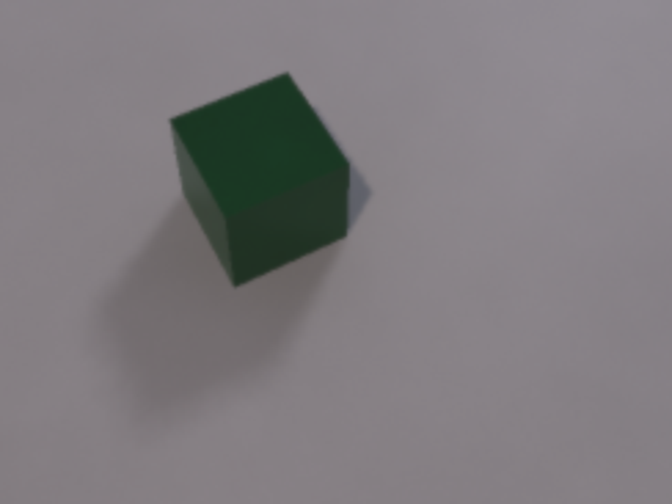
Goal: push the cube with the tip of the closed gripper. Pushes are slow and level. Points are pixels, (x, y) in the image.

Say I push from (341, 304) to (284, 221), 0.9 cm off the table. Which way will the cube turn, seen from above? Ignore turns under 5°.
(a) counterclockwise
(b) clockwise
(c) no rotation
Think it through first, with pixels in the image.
In the image, it goes mostly up.
The center of mass is at (261, 179). Projected to the push's height, it's at (261, 188).
The push's line passes through the center of mass.
Pushing up, through the center of mass, slides it with almost no turn.
Answer: c
